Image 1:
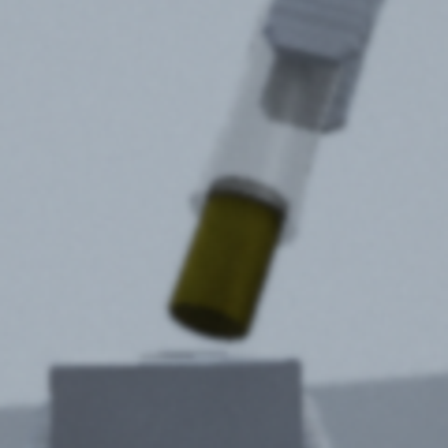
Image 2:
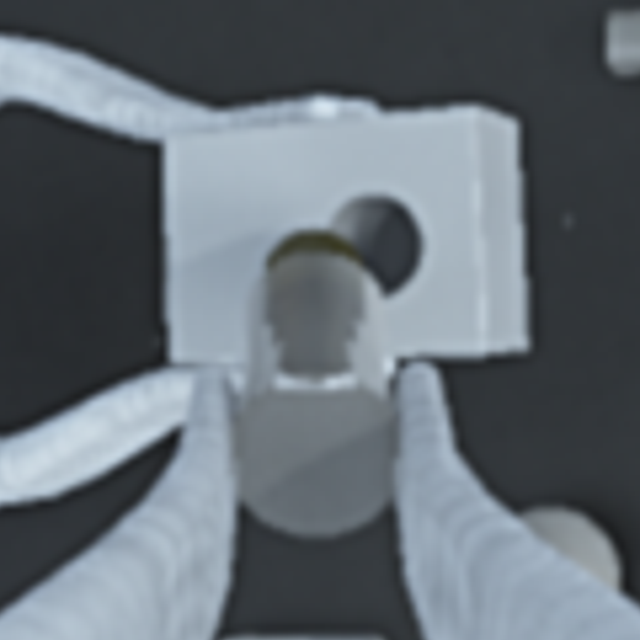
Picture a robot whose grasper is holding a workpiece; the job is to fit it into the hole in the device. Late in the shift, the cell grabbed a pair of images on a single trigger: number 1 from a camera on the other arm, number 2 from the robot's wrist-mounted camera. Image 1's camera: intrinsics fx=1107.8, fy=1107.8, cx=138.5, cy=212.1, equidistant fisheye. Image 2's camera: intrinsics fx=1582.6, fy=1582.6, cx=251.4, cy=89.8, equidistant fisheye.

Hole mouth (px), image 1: (184, 354)
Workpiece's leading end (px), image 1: (207, 323)
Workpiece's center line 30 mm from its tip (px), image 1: (274, 124)
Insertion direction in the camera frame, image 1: [0.02, 1.00, -0.10]
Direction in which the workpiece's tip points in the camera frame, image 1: [-0.32, 0.84, -0.43]
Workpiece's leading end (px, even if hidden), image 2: (313, 274)
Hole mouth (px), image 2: (372, 246)
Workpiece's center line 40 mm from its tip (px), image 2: (315, 420)
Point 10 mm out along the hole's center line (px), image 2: (338, 243)
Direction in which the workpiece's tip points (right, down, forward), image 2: [0.03, -0.19, 0.98]
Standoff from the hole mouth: 4 mm
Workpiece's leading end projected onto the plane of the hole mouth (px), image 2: (327, 275)
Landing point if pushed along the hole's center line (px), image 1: (208, 355)
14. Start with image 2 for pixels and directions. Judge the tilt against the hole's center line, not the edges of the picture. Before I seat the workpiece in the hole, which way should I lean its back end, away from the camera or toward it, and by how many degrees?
Away from the camera, by 24 degrees.
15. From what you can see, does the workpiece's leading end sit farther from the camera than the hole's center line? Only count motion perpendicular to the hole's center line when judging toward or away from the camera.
Yes
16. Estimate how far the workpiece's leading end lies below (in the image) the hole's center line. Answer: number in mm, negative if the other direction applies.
3
